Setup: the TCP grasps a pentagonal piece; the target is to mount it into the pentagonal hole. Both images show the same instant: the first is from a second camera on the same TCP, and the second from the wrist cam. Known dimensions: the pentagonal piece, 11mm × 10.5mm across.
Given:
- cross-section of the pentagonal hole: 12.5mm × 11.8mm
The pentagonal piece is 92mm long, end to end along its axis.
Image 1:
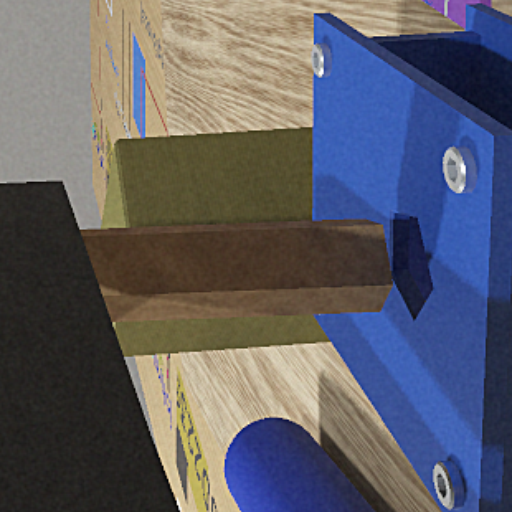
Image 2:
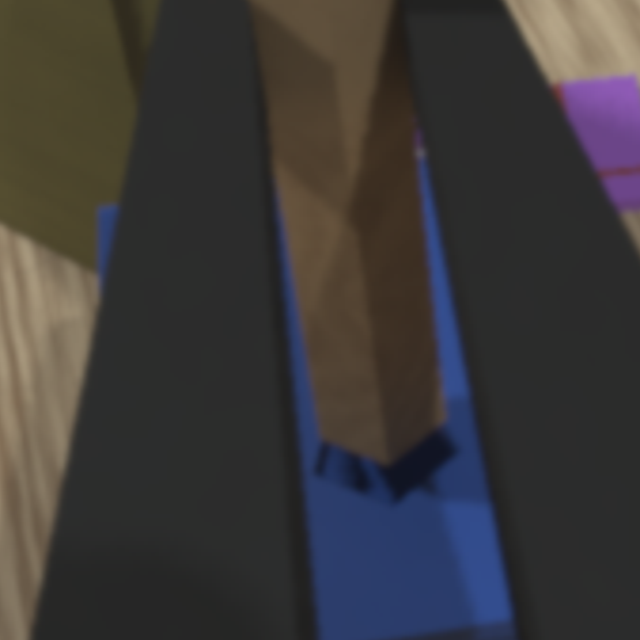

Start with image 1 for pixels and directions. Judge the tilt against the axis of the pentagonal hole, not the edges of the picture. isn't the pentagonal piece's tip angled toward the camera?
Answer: yes

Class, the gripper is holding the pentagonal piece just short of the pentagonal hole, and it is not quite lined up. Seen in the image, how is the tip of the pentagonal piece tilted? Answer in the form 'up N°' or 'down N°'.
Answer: down 2°

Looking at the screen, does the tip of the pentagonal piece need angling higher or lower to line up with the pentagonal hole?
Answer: Higher
